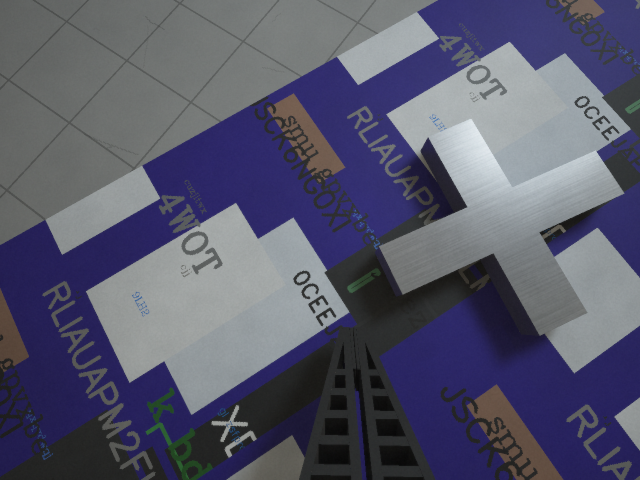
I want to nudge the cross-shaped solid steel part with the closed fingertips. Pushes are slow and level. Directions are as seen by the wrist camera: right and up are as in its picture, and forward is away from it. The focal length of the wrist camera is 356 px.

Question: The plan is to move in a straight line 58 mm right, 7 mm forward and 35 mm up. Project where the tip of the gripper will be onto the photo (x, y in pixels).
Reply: [495, 244]

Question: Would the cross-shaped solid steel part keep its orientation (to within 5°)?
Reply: Yes.

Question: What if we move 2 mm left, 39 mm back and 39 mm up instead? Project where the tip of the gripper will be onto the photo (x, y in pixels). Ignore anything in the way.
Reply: [356, 232]

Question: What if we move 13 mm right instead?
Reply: [386, 338]

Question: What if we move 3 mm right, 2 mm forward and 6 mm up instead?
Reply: [360, 322]

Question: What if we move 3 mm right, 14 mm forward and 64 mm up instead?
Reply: [356, 176]
